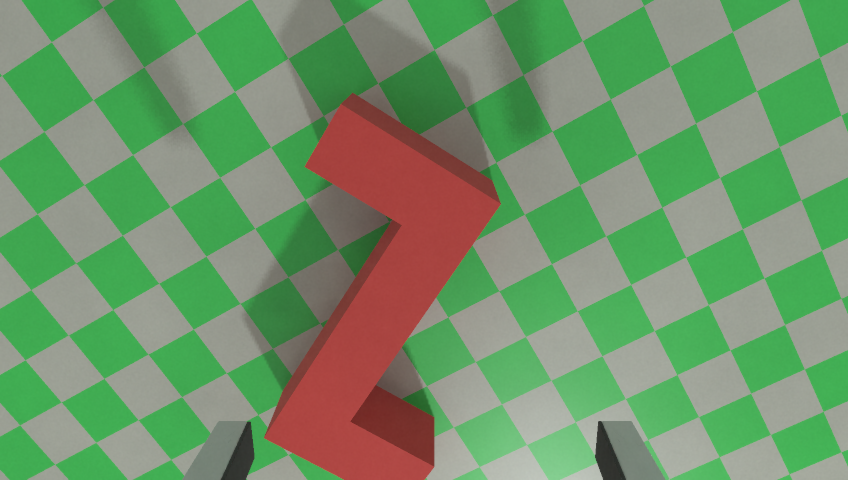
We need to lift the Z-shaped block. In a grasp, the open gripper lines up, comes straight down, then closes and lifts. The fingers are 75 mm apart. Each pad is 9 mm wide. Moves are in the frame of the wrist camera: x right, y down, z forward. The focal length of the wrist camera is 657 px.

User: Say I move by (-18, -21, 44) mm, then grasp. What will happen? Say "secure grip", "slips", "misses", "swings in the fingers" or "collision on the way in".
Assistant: secure grip

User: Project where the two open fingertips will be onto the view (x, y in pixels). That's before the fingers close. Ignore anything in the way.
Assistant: (229, 320) and (492, 319)

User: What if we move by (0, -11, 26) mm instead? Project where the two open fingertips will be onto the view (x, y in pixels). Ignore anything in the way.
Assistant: (279, 365) and (569, 364)
